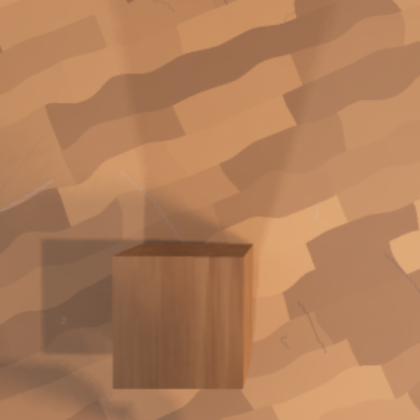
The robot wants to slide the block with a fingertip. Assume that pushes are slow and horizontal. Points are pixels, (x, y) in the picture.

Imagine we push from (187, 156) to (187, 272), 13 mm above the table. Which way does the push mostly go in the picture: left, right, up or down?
down

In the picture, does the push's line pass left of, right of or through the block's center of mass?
Through it

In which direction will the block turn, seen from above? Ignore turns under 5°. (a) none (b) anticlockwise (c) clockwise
a
